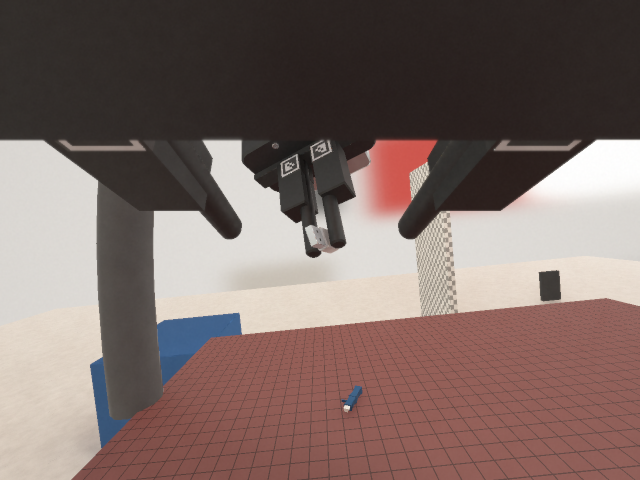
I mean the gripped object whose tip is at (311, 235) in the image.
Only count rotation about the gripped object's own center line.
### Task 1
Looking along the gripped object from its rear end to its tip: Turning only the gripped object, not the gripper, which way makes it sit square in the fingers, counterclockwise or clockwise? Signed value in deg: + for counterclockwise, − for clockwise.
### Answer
+5
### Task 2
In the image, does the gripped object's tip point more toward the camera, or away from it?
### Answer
Toward
